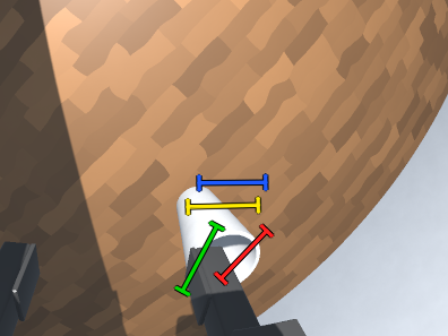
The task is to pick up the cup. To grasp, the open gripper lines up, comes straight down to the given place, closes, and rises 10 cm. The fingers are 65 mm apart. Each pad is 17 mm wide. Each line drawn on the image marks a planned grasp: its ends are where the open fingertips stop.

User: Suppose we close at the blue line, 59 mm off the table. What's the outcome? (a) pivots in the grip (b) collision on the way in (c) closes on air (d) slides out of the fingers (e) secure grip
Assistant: c
